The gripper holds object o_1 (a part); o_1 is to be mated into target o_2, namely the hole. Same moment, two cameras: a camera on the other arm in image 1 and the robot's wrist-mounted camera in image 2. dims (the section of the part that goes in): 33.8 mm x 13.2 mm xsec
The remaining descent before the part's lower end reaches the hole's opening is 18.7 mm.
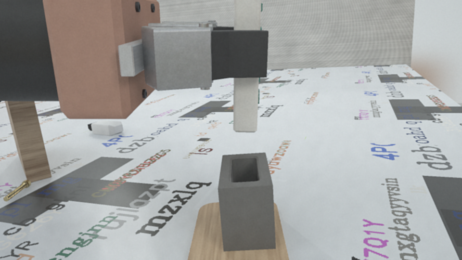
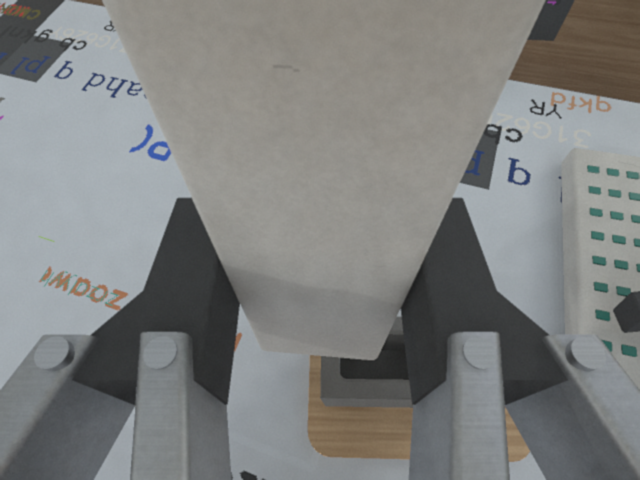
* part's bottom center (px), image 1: [246, 123]
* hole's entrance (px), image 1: [244, 167]
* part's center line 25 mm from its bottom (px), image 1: [247, 82]
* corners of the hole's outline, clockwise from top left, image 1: [231, 157], [256, 156], [259, 180], [230, 182]
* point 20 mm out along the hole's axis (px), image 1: [242, 132]
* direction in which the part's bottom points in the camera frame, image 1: [-0.01, 0.95, 0.32]
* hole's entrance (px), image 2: [392, 355]
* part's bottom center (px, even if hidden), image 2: [319, 334]
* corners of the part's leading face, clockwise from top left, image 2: [269, 312], [373, 321], [373, 356], [264, 347]
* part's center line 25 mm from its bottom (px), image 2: [319, 300]
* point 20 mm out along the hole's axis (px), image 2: [400, 342]
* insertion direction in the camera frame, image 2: [0.06, 0.45, 0.89]
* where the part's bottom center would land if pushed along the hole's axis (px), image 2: [323, 347]
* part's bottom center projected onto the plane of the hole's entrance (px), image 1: [248, 153]

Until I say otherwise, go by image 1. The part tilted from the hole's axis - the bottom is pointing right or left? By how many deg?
5 degrees left

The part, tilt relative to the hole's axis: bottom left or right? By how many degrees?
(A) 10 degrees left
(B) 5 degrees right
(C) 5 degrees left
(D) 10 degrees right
C

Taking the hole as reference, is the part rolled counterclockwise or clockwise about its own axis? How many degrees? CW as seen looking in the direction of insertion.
3 degrees clockwise

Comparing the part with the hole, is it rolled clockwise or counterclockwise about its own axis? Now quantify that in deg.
3 degrees clockwise

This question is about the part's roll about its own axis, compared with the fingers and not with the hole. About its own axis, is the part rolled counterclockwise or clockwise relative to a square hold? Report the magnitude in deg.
5 degrees clockwise

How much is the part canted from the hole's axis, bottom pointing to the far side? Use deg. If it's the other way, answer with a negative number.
3

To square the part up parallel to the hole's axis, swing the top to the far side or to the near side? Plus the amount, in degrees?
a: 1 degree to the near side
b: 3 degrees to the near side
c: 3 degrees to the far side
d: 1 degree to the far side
c

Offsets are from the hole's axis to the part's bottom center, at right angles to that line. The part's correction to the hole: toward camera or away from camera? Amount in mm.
Toward camera, 22.8 mm.

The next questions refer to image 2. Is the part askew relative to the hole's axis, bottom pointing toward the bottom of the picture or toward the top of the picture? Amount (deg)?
5 degrees down

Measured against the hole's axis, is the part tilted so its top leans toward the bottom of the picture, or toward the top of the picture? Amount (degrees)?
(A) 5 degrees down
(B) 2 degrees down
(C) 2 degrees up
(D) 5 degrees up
D

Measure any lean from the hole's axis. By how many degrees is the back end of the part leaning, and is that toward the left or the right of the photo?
3°, toward the right.

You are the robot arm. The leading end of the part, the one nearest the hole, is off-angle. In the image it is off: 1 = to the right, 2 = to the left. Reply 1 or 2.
2
